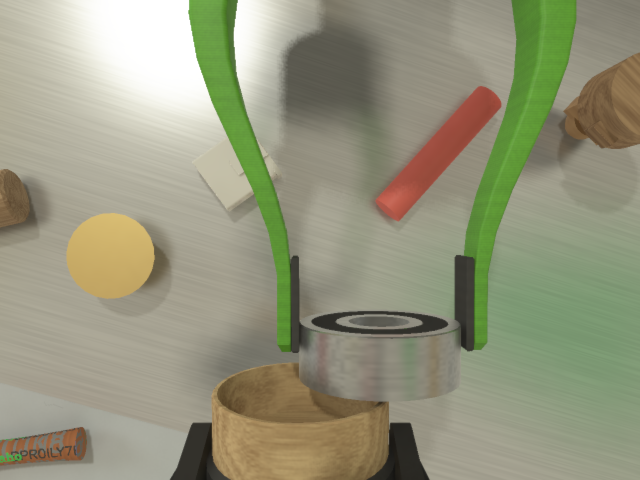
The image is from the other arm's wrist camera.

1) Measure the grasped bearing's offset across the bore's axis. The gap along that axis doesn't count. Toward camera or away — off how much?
4.0 mm away from the camera.

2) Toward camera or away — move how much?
4.0 mm toward the camera.

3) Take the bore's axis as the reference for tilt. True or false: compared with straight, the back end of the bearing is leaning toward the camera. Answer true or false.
false

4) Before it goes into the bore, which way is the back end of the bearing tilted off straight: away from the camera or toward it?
The back end is tilted 3° away from the camera.

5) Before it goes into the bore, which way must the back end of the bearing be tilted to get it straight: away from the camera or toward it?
The back end must be tilted 3° toward the camera.

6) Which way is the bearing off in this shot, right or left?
It's off to the right.

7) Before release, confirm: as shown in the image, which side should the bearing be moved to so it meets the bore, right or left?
Left
